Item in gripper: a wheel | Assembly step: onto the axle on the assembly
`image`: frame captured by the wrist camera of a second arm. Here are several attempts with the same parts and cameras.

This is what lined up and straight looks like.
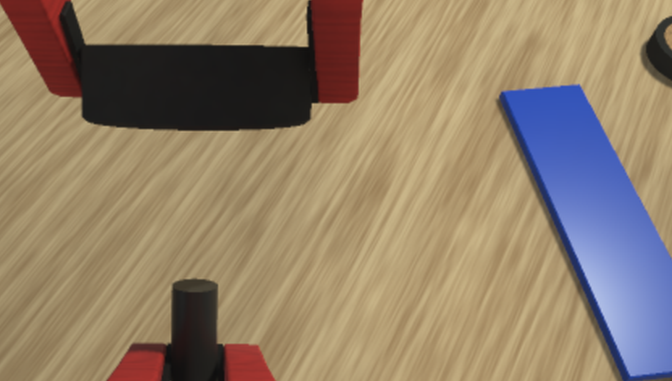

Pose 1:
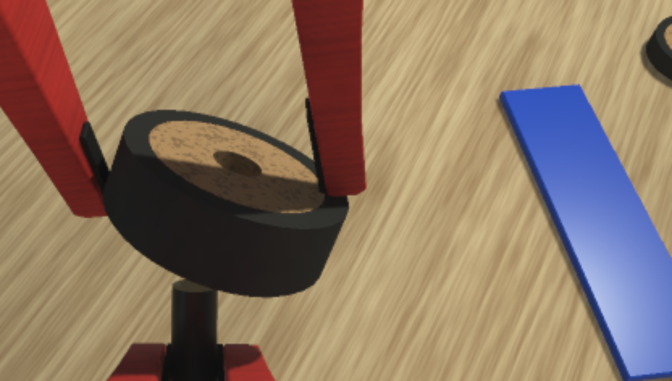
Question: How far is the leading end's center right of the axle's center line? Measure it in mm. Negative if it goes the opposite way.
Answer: +3.0
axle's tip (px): (194, 285)

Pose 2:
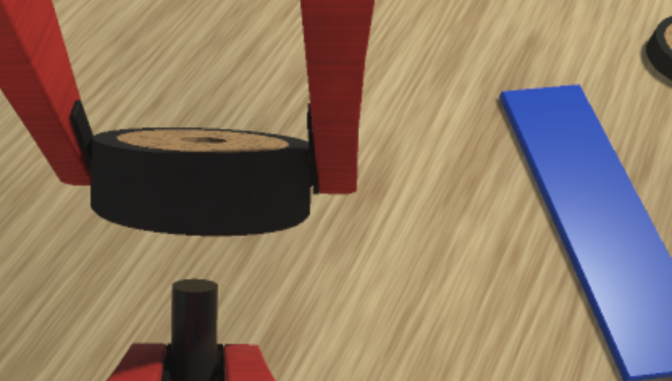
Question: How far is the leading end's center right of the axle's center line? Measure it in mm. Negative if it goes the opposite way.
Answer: +0.8
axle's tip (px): (194, 285)

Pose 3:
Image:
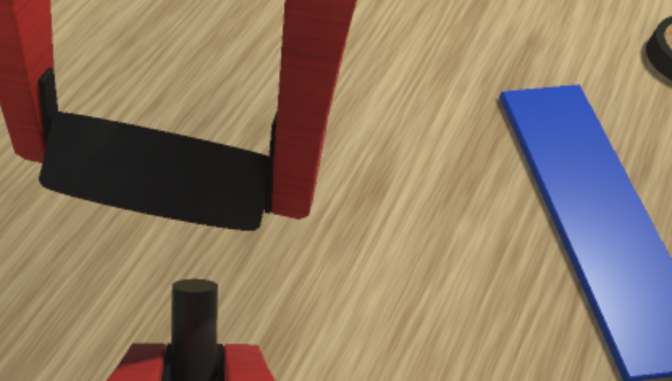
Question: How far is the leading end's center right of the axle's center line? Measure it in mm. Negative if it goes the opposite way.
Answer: -8.1
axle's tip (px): (194, 285)

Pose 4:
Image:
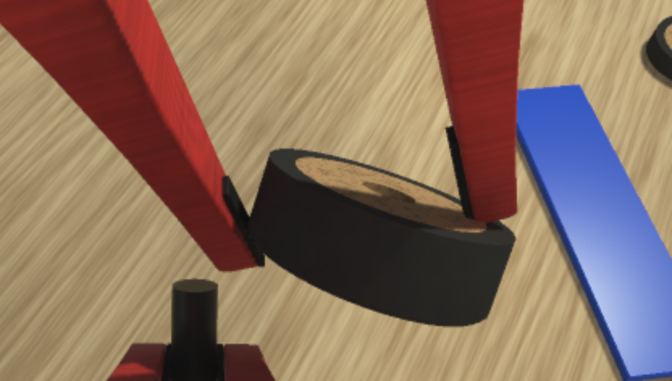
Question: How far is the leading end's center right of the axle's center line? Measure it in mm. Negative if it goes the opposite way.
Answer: +27.9
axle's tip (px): (194, 285)
